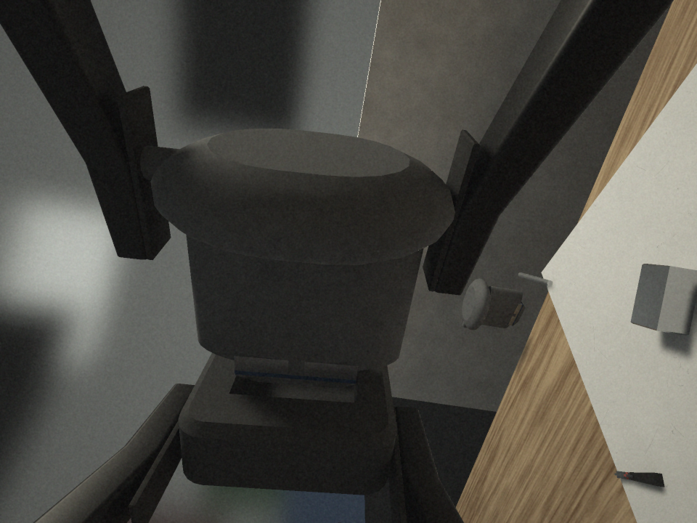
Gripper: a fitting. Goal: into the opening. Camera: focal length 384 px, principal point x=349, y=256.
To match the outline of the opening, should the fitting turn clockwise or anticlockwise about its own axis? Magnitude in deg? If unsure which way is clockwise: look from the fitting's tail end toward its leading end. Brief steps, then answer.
Across its leading end, its midline runs from x=261, y=364 to x=335, y=370
Matched to the opening, that would run from x=261, y=364 to x=335, y=370
So it's rolled about 0°
Answer: 0°
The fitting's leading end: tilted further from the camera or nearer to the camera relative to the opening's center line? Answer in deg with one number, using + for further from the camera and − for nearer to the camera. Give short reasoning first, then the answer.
If it were straight, the fitting would be seen about 51° from end-on
It's seen about 44° from end-on
Its tail end leans 51 - 44 = 7° nearer to the camera, so its leading end points further from the camera
Answer: 7
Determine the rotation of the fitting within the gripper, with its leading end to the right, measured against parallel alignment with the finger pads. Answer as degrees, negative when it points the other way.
1
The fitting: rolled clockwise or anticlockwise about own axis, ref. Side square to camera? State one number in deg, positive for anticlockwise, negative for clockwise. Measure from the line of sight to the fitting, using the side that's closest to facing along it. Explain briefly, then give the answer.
Across its leading end, its midline runs from x=261, y=364 to x=335, y=370
Square to the camera, that would run from x=261, y=366 to x=335, y=368
So it's rolled about 4° clockwise
Answer: -4
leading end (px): x=299, y=367
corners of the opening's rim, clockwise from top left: x=248, y=345, x=356, y=353, x=358, y=403, x=229, y=393
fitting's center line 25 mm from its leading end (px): x=303, y=289
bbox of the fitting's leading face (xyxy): [257, 349, 336, 388]
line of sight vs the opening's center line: 51°
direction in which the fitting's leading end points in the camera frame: [-0.11, 0.87, 0.49]
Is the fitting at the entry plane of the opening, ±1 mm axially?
yes
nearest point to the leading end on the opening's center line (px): x=299, y=369
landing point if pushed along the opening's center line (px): x=298, y=370
